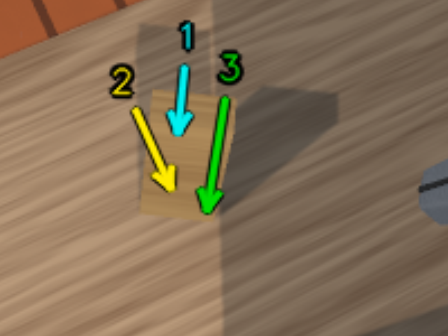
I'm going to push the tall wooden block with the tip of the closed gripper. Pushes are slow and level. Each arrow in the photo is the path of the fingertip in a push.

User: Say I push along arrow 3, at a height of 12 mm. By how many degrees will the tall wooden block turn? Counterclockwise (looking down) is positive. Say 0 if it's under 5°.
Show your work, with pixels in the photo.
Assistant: The push goes from [225, 99] to [207, 209].
In the photo, it goes mostly down.
The center of mass is at [184, 159]. Projected to the push's height, it's at [179, 190].
The push's line passes right of the center of mass.
Pushing down, right of the center of mass, turns it clockwise.
Answer: -59
